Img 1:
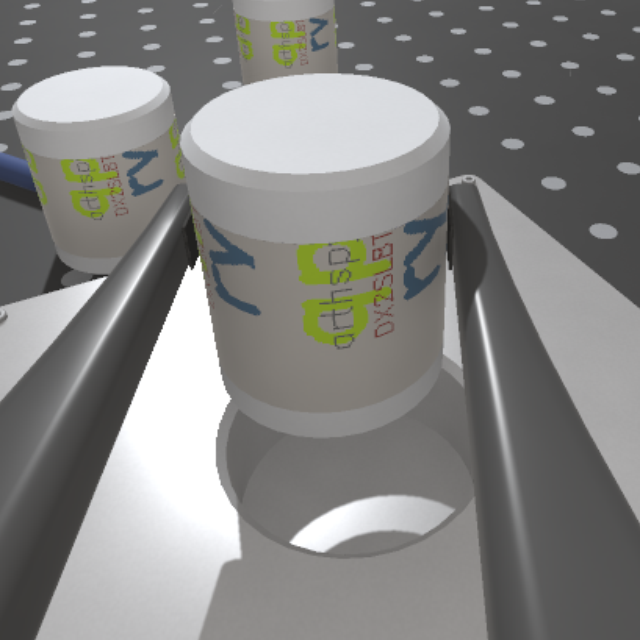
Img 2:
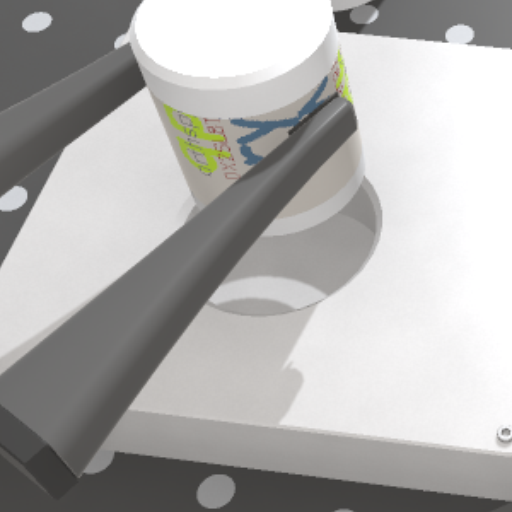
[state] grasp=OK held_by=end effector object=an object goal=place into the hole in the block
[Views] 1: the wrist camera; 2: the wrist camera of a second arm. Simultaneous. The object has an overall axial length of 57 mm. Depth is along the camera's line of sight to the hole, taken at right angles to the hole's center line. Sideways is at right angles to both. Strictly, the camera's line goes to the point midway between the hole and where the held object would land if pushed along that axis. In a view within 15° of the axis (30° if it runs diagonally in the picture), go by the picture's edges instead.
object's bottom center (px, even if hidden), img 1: [333, 358]
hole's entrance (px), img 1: [355, 426]
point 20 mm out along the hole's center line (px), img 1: [351, 359]
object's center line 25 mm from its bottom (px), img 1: [326, 264]
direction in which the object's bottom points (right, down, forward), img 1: [0.00, 0.86, 0.50]
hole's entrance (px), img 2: [276, 228]
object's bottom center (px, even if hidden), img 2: [280, 174]
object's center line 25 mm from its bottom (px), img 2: [260, 110]
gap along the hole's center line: 10.7 mm
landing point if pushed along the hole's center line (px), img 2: [289, 198]
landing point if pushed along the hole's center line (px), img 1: [336, 392]

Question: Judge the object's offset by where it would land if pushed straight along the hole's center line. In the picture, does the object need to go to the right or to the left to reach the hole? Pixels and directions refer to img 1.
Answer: It needs to go to the right.

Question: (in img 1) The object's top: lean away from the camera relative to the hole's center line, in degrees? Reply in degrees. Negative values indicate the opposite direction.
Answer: 2

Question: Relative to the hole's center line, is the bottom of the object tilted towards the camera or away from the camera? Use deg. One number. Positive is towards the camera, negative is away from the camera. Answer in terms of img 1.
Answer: 2

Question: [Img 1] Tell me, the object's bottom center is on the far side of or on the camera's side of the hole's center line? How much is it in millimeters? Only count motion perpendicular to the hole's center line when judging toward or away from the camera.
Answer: 10.3 mm to the far side

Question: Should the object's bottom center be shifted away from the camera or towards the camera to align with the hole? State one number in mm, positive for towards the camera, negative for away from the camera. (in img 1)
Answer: 10.3

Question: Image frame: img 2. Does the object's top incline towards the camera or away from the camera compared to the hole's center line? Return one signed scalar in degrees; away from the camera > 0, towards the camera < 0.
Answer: 1

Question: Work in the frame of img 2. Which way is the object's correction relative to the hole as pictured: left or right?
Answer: Left

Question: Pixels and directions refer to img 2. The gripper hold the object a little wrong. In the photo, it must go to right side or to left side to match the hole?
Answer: Left side

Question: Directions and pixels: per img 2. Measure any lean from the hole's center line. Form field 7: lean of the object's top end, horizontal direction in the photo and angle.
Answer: Right, 2°

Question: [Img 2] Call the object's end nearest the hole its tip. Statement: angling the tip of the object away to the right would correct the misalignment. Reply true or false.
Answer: true

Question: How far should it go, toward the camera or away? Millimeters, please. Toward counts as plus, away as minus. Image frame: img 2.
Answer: +9.0 mm

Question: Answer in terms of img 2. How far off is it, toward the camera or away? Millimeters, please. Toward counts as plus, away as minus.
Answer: -9.0 mm
